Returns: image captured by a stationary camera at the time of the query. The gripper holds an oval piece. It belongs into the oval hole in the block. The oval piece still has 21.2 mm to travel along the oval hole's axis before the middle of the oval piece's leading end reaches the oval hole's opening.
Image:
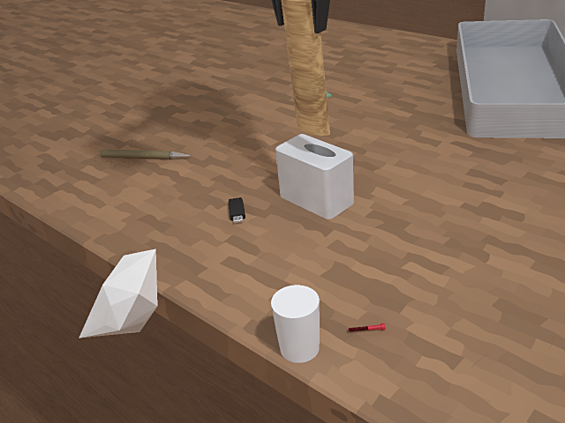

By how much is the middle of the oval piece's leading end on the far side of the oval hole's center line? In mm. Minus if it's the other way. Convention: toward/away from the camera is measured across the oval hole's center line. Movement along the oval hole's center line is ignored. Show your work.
Tip at [313, 129], oval hole at [319, 150]
Gap along the axis ≈ 21.2 mm
Pushed straight in, it lands at [314, 153]
Its miss has a component of 2.4 px toward the camera
Scale that way ≈ 0.58 px/mm
Offset = 2.4 / 0.58 = 4.1 mm
Answer: -4.1

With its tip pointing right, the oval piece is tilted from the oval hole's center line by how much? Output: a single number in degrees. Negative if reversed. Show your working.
Tip at [313, 129]
50 mm back along its center line: [306, 71]
If it were straight, that would be at [309, 71]
The difference has a component of 2.8 px left
At about 1.32 px/mm, that's 2.8 / 1.32 = 2.1 mm
Its top leans asin(2.1 / 50) = 2° that way, so its tip points right
Answer: 2

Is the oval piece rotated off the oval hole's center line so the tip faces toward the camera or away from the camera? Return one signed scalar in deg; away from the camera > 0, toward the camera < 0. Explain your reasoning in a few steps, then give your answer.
Tip at [313, 129]
50 mm back along its center line: [306, 71]
If it were straight, that would be at [309, 71]
The difference has a component of 0.0 px toward the camera
At about 0.49 px/mm, that's 0.0 / 0.49 = 0.0 mm
Its top leans asin(0.0 / 50) = 0° that way
Answer: 0
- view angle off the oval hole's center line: 61°
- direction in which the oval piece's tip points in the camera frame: [0.13, 0.82, 0.56]
